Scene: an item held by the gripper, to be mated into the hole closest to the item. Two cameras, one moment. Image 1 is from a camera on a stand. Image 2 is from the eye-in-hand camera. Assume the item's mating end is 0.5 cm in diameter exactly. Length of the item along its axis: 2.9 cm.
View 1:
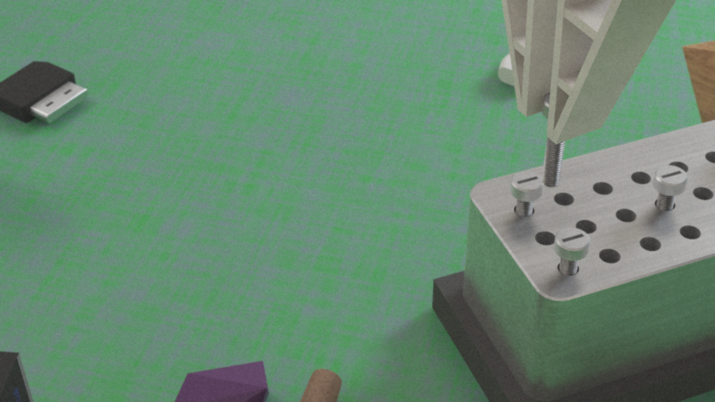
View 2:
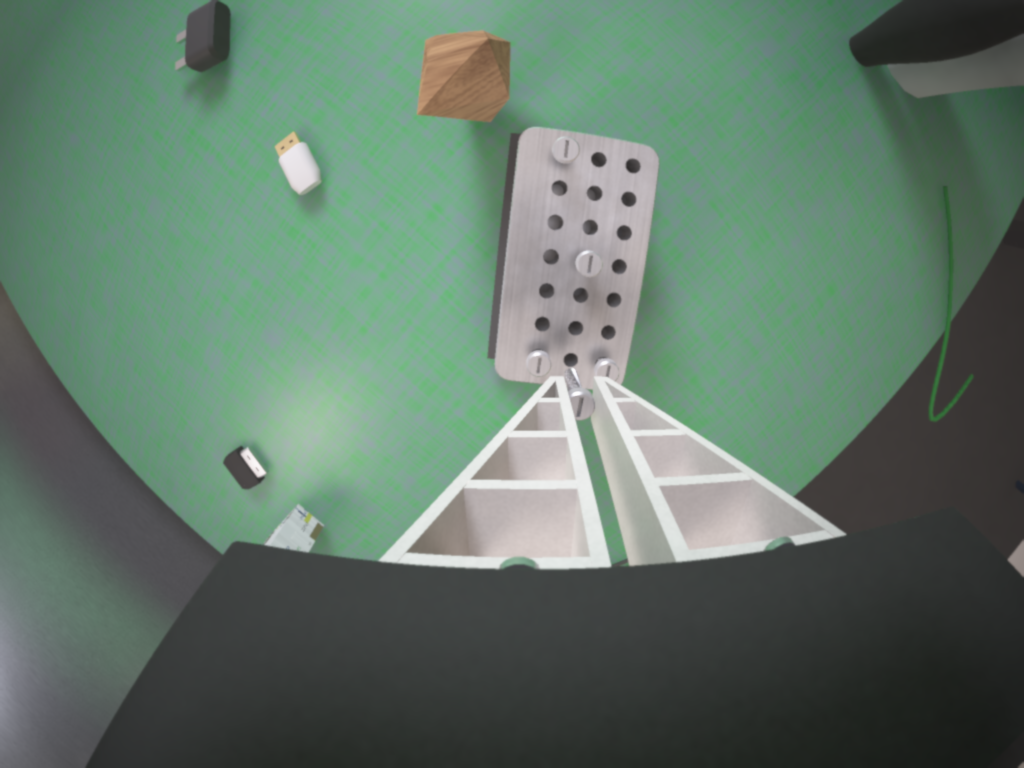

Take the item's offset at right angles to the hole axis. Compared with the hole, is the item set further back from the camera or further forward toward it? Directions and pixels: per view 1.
Further back
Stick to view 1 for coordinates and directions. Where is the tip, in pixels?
(550, 182)
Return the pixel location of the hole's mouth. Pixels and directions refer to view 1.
(545, 238)
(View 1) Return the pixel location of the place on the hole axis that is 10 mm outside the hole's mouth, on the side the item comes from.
(549, 212)
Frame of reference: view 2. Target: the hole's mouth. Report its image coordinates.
(570, 360)
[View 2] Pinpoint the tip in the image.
(570, 374)
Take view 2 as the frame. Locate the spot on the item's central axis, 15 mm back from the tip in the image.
(575, 389)
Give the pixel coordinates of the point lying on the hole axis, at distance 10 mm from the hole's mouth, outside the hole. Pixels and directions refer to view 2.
(573, 368)
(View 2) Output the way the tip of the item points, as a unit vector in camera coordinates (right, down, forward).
[0.03, -0.37, 0.93]
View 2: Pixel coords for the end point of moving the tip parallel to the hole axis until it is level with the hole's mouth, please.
(565, 357)
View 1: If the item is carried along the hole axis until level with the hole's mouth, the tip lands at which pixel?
(543, 233)
